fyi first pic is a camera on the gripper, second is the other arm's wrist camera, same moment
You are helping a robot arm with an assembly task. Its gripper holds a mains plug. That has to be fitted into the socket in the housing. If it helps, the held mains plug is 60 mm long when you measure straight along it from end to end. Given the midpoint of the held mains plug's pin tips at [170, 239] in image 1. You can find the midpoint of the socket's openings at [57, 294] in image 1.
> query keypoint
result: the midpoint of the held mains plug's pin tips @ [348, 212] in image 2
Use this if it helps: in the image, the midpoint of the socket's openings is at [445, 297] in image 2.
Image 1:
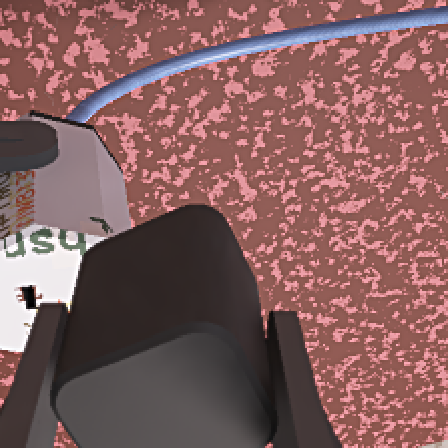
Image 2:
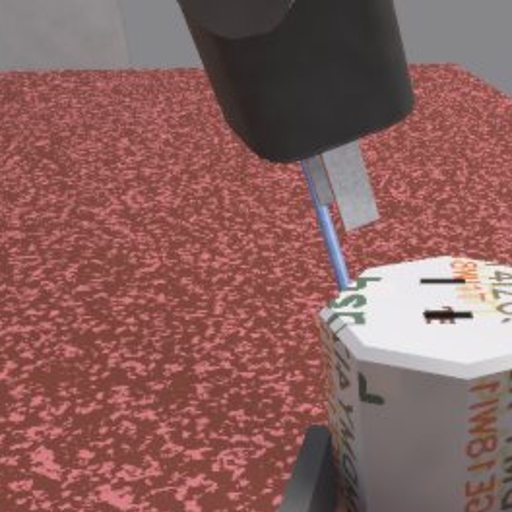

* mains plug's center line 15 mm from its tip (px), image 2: [322, 128]
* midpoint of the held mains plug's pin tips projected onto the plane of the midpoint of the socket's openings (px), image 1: [168, 227]
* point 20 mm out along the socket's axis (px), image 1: [60, 358]
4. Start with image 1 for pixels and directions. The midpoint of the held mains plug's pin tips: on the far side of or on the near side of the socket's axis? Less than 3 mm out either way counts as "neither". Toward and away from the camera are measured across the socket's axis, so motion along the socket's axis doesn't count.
near side
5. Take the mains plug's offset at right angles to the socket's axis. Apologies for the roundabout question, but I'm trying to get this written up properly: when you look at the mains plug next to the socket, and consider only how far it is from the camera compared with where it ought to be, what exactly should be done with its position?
Move it farther from the camera
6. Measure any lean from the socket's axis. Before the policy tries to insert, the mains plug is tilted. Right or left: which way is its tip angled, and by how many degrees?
Right, 8 degrees
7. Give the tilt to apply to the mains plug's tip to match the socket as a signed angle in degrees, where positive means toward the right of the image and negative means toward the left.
-8°
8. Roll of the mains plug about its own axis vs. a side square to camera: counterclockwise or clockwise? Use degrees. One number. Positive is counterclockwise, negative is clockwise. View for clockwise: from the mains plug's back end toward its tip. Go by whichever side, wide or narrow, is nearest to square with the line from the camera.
28
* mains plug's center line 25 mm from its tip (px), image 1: [168, 299]
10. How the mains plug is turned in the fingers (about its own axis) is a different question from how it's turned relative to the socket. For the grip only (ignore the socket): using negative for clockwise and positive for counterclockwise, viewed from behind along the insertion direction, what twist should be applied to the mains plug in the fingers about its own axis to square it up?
-28°
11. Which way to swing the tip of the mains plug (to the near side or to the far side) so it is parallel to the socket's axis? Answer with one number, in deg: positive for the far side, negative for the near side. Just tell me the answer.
-13
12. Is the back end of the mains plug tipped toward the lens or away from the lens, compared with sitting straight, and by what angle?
Toward the lens, 13°
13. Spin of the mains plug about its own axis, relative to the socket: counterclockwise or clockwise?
counterclockwise
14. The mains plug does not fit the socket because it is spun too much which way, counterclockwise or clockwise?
counterclockwise
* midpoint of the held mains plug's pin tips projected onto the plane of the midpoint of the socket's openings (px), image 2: [350, 237]
